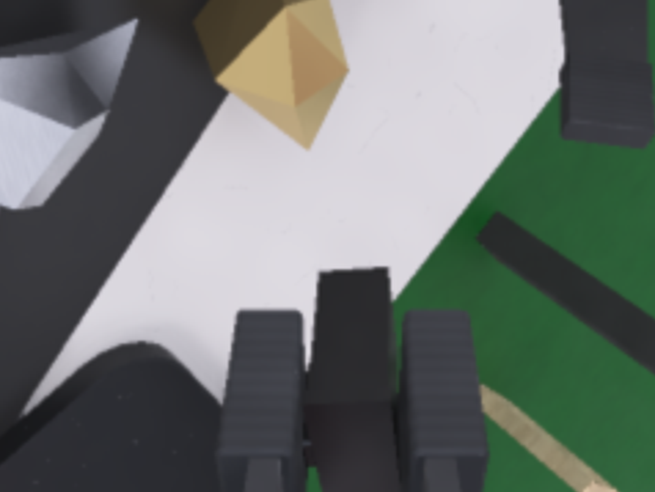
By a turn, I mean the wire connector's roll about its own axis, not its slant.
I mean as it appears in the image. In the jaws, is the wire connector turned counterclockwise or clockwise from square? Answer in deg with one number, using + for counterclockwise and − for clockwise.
6
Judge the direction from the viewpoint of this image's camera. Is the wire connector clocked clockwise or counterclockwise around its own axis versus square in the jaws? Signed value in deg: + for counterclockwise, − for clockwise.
6
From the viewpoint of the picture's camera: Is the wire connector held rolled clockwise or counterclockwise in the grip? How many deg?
counterclockwise, 6 degrees
